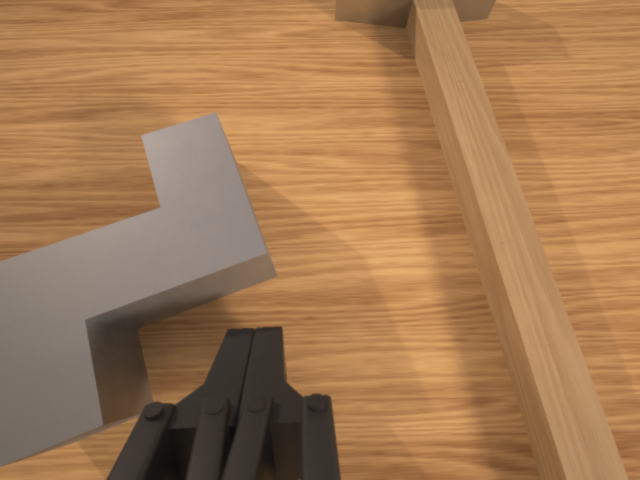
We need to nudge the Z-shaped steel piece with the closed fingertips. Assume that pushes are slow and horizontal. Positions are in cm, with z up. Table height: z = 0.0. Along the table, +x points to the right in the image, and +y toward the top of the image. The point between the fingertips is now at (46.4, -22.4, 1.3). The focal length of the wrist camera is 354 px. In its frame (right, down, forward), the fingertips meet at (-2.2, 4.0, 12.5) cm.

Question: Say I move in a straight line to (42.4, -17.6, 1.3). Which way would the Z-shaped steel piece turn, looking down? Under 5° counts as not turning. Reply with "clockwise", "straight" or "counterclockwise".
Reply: counterclockwise

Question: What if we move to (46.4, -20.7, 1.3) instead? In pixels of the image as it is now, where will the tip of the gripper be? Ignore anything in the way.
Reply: (260, 304)
